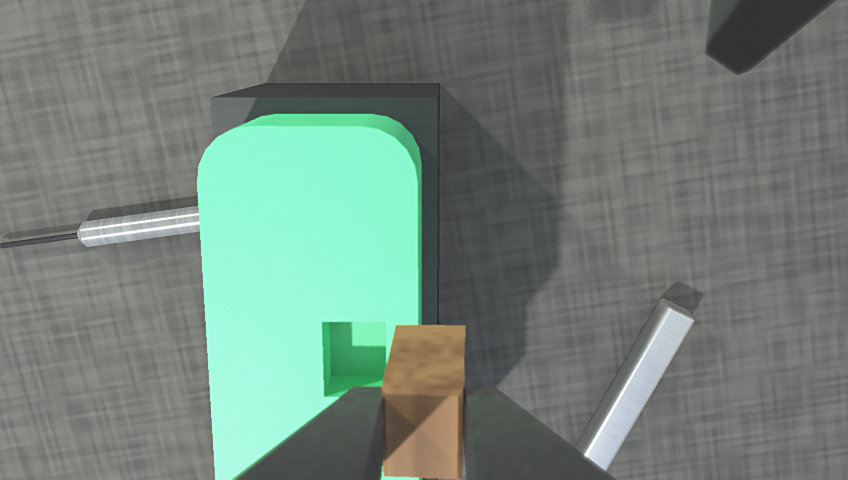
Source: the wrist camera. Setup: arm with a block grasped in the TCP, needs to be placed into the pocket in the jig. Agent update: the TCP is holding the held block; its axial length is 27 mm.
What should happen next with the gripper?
Swing the block's tail end 5 degrees to the near side, pivoting on its leading end. Move the block 1.55 cm left and 0.98 cm to the far side. Then slide it straight in.

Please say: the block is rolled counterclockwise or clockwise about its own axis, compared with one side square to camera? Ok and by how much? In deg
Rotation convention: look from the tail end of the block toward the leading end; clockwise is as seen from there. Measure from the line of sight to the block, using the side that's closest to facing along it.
6 degrees counterclockwise
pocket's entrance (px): x=354, y=359
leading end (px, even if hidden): x=430, y=363
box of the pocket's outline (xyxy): [321, 321, 386, 397]
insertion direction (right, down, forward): [0.03, -0.23, 0.97]
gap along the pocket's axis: 1.94 cm
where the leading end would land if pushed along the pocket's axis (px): x=432, y=329
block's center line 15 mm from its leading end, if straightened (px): x=429, y=394
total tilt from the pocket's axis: 6 degrees
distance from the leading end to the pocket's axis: 1.83 cm
